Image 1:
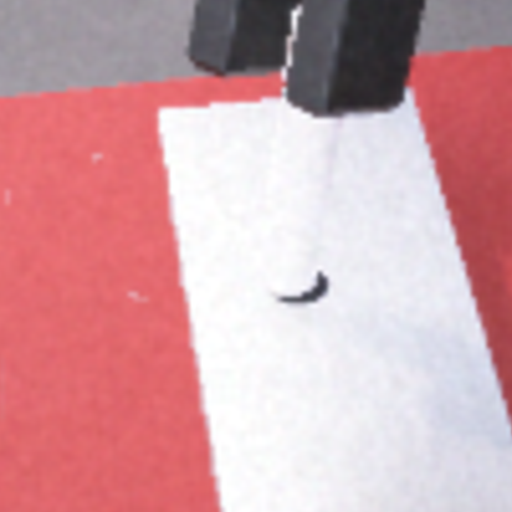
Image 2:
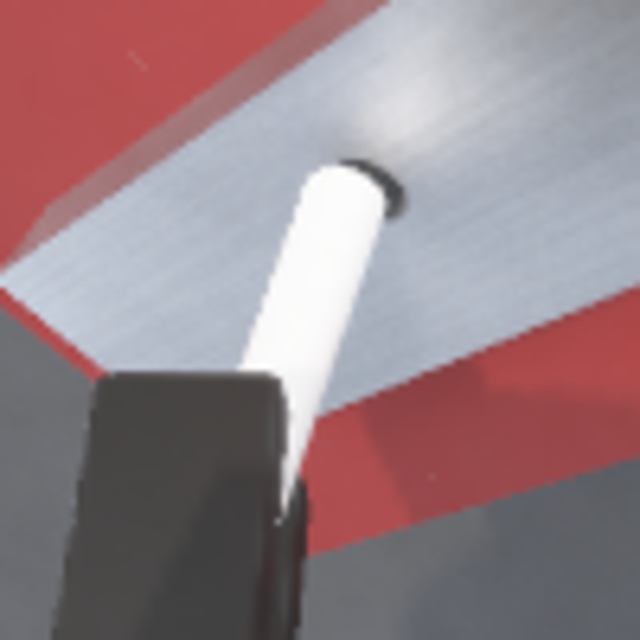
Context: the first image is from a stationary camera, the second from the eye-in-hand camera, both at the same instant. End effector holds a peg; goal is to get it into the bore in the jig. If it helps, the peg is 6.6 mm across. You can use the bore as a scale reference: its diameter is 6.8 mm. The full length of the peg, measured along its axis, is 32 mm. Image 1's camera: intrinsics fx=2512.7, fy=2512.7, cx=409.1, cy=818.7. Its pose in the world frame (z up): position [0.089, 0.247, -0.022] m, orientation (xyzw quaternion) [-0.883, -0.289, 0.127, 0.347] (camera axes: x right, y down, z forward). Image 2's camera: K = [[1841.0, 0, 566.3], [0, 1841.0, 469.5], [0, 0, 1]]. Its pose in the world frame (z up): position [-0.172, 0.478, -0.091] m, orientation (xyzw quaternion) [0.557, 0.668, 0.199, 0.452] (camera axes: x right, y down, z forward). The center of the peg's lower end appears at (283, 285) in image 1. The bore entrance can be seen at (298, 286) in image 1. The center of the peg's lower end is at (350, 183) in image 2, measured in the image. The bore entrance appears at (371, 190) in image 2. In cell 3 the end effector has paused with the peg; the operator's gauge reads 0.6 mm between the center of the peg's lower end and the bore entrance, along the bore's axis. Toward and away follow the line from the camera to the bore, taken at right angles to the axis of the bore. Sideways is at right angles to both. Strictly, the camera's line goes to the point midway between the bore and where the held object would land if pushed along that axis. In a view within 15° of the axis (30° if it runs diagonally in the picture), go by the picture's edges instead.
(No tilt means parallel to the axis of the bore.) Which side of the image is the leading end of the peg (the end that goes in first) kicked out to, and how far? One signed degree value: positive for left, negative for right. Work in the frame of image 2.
11.5°
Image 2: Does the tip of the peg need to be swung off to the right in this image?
Yes.
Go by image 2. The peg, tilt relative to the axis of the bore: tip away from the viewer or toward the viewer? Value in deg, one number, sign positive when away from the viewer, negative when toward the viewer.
-2.4
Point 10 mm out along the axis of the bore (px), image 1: (293, 206)
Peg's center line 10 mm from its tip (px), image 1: (296, 204)
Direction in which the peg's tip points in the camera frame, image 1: [-0.17, 0.71, 0.68]
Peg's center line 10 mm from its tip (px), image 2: (315, 284)
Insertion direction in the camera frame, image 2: [0.38, -0.77, 0.51]
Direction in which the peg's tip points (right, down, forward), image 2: [0.23, -0.87, 0.43]
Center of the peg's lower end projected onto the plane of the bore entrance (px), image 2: (353, 178)
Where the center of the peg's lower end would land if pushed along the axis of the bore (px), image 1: (283, 289)
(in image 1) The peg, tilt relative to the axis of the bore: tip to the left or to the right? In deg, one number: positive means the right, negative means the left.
-11.6
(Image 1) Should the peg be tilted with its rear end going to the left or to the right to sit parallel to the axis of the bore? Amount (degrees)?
Left, 11.6 deg
